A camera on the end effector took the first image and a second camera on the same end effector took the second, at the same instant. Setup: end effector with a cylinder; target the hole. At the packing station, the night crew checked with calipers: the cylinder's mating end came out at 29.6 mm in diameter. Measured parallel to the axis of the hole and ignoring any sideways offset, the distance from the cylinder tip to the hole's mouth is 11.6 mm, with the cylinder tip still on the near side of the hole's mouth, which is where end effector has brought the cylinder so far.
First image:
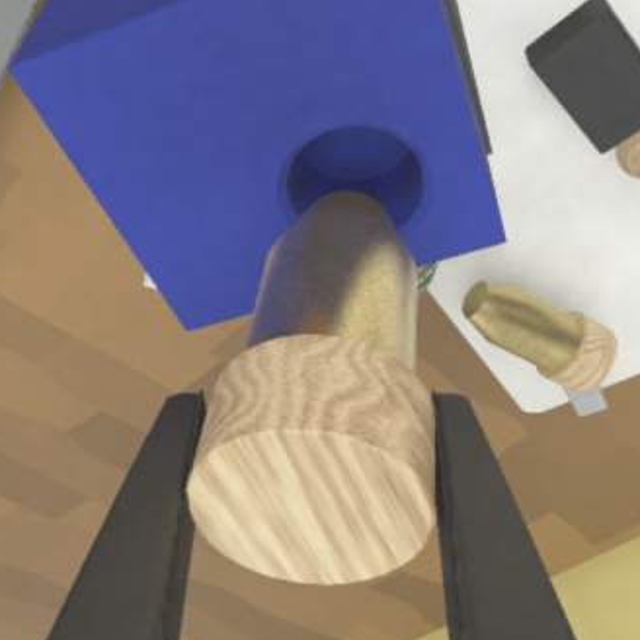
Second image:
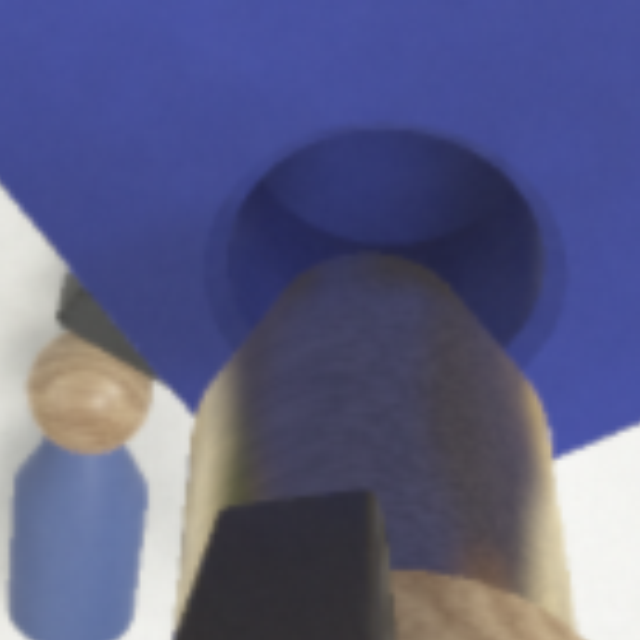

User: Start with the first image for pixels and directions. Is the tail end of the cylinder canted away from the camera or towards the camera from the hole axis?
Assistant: Towards

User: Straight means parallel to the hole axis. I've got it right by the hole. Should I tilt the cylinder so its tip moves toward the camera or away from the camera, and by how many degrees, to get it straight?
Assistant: Tip toward the camera, 3°

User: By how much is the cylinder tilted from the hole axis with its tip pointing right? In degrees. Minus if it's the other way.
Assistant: 5

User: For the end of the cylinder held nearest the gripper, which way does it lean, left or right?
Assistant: left

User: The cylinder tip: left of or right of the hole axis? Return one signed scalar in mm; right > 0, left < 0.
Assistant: -2

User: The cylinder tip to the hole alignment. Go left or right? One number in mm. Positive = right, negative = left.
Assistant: 2
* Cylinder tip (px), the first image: (347, 229)
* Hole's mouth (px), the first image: (355, 192)
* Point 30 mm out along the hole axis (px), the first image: (357, 281)
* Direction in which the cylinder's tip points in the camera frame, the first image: [0.08, -0.67, 0.74]
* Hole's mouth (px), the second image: (385, 280)
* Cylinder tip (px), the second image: (367, 344)
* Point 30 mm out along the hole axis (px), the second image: (381, 495)
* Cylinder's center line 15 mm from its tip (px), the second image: (370, 441)
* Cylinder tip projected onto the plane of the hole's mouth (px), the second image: (369, 267)
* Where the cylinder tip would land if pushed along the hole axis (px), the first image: (347, 197)
